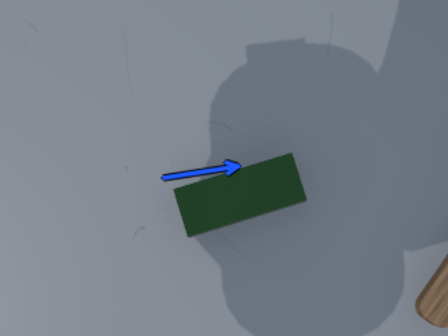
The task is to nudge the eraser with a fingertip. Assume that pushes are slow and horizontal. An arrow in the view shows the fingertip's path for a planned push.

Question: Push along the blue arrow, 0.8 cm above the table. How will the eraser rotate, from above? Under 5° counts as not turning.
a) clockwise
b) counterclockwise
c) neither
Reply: c
